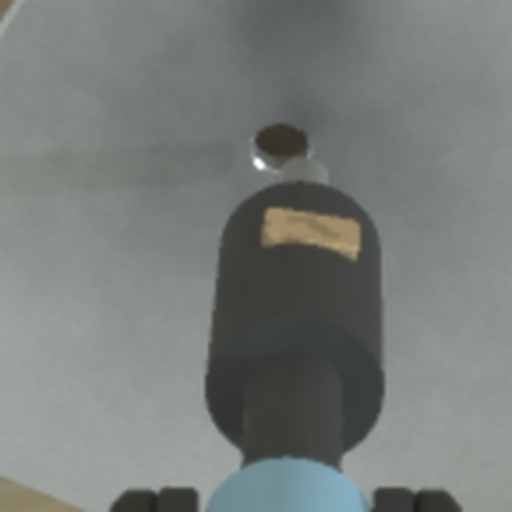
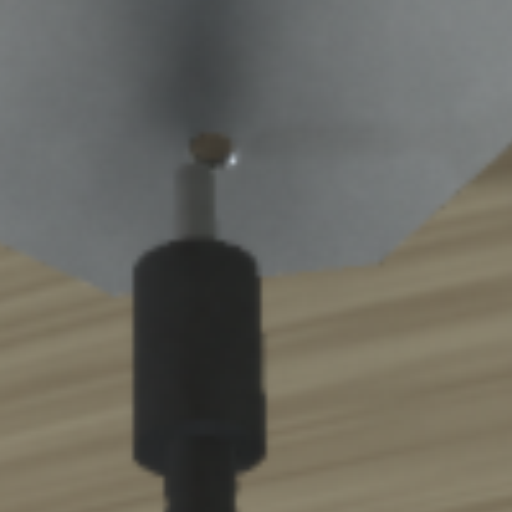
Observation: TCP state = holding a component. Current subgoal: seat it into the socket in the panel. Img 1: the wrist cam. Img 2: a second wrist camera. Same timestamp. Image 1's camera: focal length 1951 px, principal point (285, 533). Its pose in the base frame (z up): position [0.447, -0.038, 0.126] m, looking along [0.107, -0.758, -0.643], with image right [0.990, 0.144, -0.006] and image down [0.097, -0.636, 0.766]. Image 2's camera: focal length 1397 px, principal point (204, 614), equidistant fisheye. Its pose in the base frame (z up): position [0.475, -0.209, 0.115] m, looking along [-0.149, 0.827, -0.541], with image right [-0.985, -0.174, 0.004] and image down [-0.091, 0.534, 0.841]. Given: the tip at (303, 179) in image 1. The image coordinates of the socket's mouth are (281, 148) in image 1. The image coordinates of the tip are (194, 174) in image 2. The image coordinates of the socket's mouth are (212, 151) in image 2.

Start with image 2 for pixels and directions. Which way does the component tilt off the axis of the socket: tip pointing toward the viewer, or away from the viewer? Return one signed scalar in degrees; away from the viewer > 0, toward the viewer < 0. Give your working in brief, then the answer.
If it were straight, the component would be seen about 39° from end-on
It's seen about 52° from end-on
Its rear end leans 52 - 39 = 13° away from the viewer, so its tip points toward the viewer
=> -13

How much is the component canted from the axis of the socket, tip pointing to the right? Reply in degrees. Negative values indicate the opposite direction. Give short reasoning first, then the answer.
Tip at (194, 174)
30 mm back along its center line: (200, 468)
If it were straight, that would be at (194, 421)
The difference has a component of 5.2 px to the right
At about 12.69 px/mm, that's 5.2 / 12.69 = 0.4 mm
Its rear end leans asin(0.4 / 30) = 1° that way, so its tip points to the left
=> -1
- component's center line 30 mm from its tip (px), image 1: (293, 406)
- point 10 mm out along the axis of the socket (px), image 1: (280, 239)
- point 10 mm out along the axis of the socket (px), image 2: (213, 221)
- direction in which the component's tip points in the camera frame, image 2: [-0.02, -0.94, 0.34]
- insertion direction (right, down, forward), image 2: [0.00, -0.84, 0.54]
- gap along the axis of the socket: 3.4 mm
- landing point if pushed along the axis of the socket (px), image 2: (194, 151)
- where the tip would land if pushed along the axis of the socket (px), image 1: (303, 148)

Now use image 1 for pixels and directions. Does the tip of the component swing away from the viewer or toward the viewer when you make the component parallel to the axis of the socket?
toward

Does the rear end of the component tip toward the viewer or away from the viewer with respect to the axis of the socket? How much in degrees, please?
toward, 13 deg
